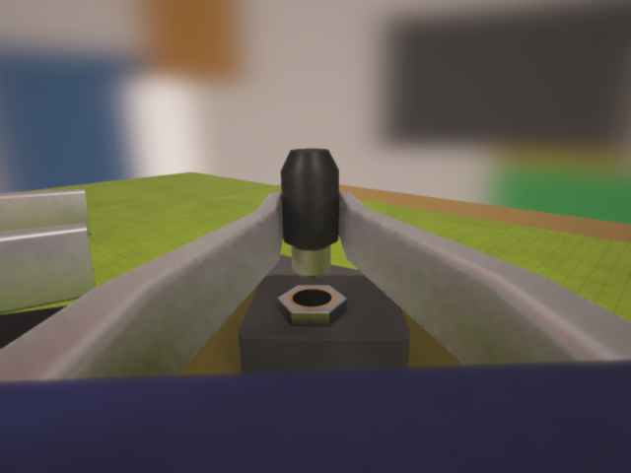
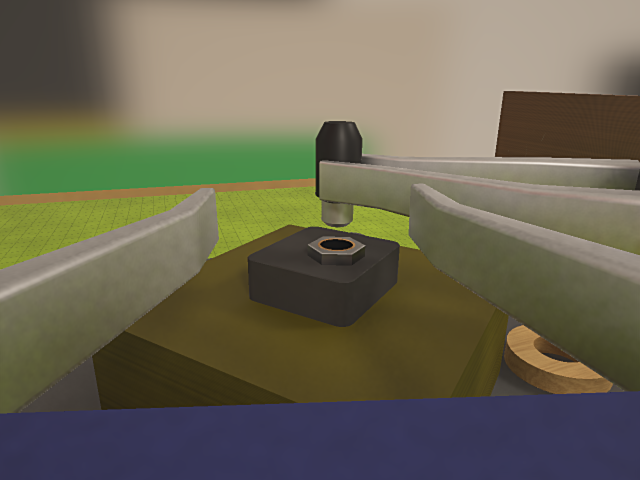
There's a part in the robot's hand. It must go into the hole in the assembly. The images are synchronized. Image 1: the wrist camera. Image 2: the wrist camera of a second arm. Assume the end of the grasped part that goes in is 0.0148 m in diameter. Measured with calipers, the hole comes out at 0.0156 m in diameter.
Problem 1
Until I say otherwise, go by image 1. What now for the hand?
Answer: It's lined up and straight, so slide it straight in.

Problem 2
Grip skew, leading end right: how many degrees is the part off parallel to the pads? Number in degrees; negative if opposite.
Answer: 0
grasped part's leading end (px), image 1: (311, 273)
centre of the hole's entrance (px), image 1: (312, 297)
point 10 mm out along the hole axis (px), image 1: (311, 273)
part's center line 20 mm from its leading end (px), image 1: (310, 223)
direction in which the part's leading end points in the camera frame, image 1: [0.01, 0.95, 0.30]
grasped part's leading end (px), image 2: (337, 224)
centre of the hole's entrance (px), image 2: (336, 244)
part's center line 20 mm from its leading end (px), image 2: (338, 181)
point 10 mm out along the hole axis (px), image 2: (336, 224)
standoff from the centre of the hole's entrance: 10 mm
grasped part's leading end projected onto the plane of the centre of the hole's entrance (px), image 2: (336, 244)
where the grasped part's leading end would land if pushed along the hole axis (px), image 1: (312, 297)
